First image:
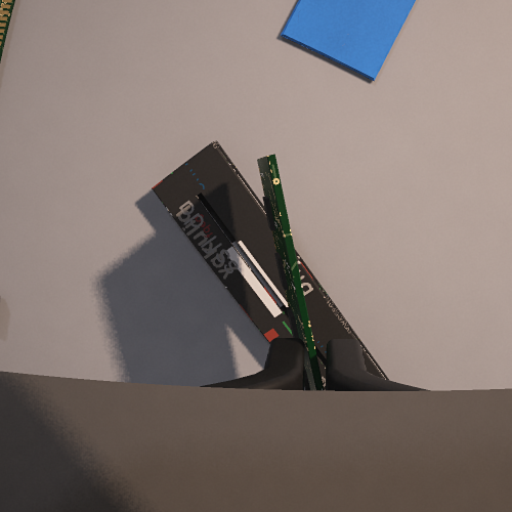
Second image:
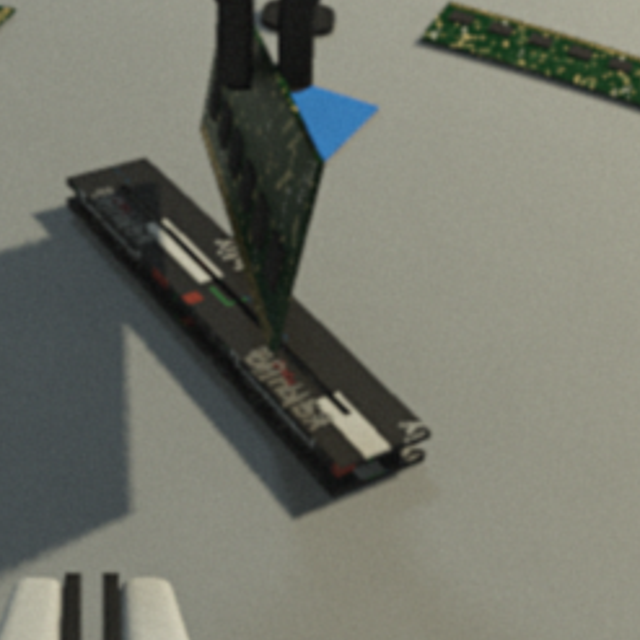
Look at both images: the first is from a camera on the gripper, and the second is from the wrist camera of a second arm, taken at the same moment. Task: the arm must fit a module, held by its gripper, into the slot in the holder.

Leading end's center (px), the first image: [295, 325]
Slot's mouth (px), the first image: [291, 318]
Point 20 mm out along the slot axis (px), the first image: [291, 346]
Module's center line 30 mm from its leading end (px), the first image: [311, 365]
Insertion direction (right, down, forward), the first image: [-0.05, -0.28, 0.96]
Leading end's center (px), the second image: [232, 225]
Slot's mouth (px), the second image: [222, 285]
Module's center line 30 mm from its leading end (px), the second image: [260, 95]
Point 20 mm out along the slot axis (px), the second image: [229, 206]
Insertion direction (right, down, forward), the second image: [-0.01, 0.70, 0.71]
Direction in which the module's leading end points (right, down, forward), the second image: [-0.13, 0.74, 0.66]
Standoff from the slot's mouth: 13.5 mm
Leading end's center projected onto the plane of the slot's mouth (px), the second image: [228, 277]
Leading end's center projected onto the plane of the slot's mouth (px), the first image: [294, 308]

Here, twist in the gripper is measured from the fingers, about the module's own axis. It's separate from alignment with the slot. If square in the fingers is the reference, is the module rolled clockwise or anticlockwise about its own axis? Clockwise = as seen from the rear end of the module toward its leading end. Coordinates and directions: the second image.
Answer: Anticlockwise

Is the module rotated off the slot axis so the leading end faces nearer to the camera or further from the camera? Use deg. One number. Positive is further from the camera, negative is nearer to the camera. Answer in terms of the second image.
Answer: -5

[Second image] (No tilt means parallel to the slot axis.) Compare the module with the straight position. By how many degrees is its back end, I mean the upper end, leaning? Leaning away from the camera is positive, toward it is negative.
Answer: +5°

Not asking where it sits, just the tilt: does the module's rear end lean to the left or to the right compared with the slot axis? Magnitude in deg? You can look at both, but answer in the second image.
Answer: Right, 6 deg

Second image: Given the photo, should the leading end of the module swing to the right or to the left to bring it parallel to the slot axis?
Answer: Right

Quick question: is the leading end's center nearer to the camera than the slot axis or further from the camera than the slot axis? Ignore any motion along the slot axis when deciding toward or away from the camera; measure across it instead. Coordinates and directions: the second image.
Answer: Further

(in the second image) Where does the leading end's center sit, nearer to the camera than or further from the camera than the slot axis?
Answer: Further

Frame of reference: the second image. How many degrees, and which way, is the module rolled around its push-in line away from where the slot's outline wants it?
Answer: 24° clockwise.

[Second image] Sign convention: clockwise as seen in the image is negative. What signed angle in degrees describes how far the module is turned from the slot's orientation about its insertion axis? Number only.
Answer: -24

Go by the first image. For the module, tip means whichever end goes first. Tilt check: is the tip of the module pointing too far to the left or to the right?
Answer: left

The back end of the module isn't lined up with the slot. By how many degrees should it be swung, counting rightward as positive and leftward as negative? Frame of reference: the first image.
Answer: -6°

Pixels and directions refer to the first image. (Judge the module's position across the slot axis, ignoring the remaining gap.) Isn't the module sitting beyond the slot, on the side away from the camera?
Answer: No

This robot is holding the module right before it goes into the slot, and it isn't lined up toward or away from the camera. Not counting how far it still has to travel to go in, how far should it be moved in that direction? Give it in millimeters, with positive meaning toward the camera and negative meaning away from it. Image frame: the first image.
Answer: -3.4 mm
